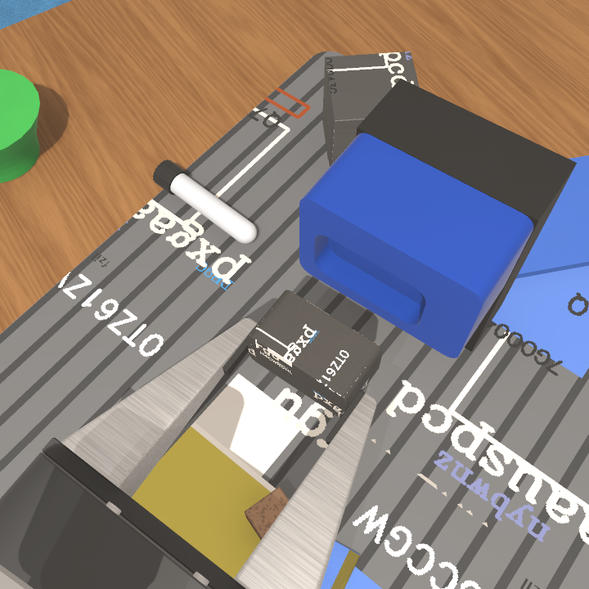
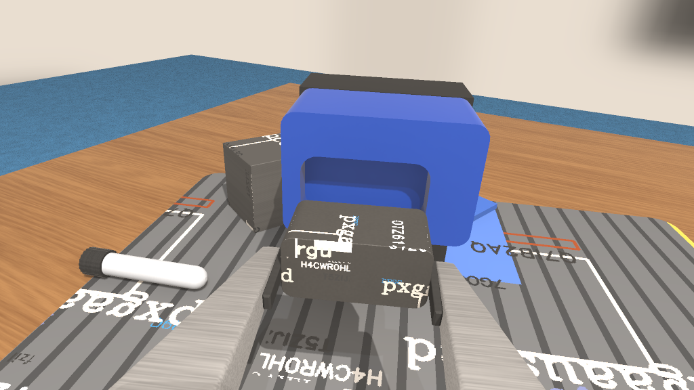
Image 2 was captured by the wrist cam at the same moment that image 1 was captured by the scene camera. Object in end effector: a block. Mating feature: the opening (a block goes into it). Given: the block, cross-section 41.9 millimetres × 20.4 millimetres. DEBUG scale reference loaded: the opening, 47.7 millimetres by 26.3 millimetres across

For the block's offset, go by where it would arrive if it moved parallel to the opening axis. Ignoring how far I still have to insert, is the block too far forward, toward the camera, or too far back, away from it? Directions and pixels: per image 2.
It's too far back.

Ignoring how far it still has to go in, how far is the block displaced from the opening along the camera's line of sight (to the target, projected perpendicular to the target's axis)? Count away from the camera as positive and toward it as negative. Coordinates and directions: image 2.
+2.6 mm
